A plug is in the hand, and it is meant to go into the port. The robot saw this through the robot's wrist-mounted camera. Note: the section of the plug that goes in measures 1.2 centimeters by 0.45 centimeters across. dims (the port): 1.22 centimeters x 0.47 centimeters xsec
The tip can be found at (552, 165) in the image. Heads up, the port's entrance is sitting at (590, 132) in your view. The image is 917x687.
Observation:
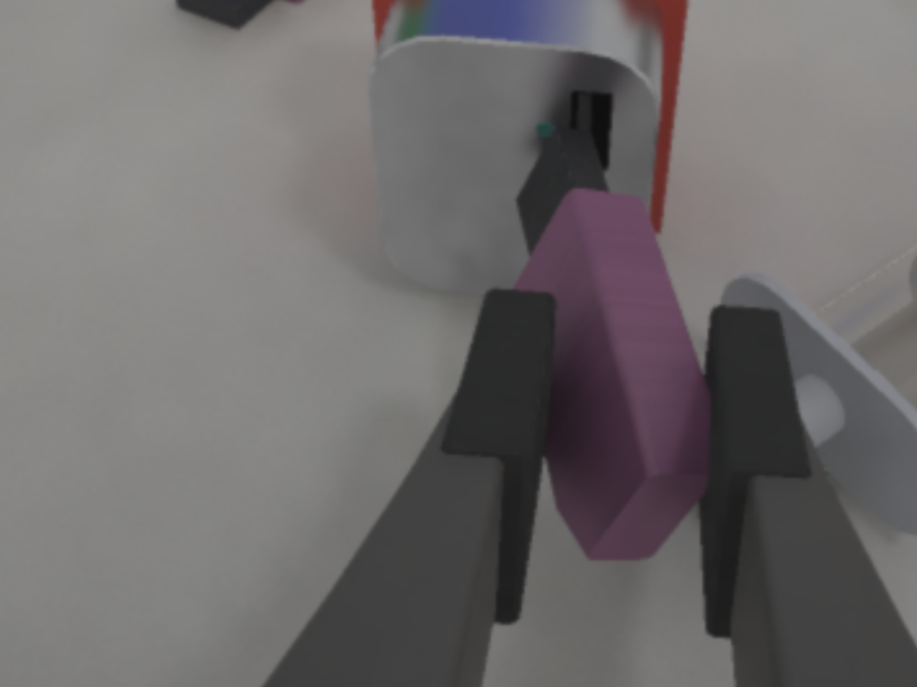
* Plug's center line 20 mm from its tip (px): (590, 305)
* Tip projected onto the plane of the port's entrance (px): (554, 146)

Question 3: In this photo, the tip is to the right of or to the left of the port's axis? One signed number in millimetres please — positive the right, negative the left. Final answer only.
-3.8

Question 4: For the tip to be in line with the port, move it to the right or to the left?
Right

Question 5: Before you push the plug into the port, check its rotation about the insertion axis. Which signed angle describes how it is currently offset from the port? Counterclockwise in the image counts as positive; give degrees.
-22°

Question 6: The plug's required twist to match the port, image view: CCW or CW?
CCW

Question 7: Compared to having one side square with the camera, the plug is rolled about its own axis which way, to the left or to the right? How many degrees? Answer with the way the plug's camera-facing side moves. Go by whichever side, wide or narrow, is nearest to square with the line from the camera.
34° right

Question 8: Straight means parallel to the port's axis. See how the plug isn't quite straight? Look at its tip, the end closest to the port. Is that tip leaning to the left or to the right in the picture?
Left

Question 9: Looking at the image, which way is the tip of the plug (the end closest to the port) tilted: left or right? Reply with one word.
left

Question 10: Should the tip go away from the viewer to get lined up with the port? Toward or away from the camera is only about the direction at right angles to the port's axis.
No

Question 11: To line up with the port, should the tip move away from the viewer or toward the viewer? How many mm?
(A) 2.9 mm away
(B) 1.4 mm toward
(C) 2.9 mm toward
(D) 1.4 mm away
C

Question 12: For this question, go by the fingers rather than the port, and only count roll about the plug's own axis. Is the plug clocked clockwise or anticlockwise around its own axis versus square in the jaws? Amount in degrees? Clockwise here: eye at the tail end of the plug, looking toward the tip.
22° clockwise
